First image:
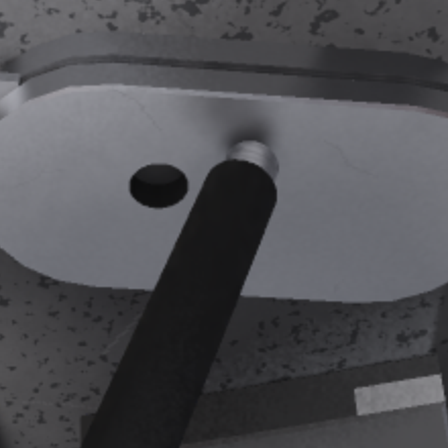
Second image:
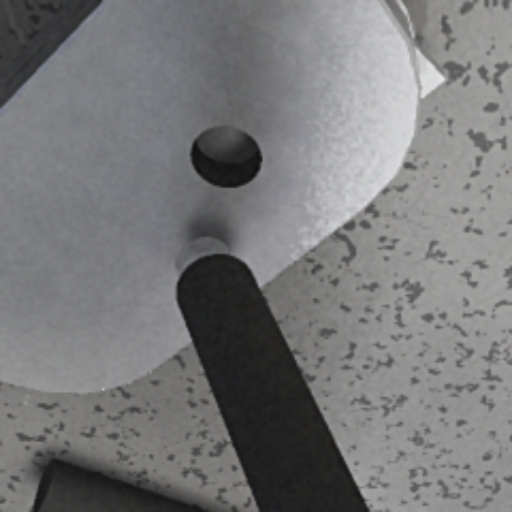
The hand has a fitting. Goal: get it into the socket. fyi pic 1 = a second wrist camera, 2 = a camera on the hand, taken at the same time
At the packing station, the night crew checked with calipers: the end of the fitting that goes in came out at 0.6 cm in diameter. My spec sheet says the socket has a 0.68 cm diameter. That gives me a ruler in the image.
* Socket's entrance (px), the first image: (158, 186)
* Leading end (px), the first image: (252, 163)
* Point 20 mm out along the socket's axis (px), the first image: (160, 316)
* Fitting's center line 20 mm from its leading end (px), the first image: (206, 271)
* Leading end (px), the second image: (203, 262)
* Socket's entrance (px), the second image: (226, 157)
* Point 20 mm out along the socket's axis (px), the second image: (215, 295)
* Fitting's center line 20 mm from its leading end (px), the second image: (252, 372)
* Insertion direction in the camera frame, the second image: [-0.04, -0.78, 0.62]
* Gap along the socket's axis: 0.19 cm
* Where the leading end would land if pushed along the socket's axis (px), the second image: (204, 250)
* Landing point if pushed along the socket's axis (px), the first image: (251, 152)
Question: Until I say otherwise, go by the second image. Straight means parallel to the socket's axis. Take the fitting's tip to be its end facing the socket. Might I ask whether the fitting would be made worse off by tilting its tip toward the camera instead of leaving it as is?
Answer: No
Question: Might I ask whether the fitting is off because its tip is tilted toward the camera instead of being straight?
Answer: No
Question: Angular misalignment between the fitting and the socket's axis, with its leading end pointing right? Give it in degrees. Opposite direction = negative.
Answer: -15
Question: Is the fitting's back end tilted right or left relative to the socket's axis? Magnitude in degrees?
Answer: Right, 15°
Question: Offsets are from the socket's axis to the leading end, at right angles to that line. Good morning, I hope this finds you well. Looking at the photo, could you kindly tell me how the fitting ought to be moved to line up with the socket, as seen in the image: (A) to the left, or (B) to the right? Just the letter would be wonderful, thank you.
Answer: B
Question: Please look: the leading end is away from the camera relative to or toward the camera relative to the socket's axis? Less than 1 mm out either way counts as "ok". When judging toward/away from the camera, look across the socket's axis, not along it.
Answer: Away
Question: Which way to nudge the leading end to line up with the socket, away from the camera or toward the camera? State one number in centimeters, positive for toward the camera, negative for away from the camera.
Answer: 1.13
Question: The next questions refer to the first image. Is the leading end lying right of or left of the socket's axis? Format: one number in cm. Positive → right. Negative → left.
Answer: 1.06
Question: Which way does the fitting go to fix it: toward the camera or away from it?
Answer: Away from the camera, 4.2 mm.
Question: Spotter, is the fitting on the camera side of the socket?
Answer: Yes
